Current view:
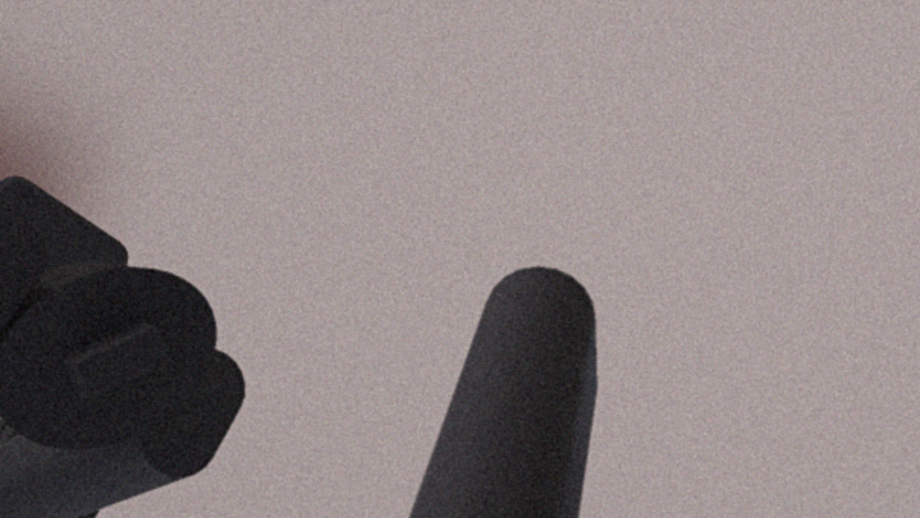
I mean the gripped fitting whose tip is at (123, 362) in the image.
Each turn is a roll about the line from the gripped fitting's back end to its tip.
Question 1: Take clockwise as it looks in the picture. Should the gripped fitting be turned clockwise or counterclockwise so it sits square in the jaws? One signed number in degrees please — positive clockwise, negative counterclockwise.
-31.6
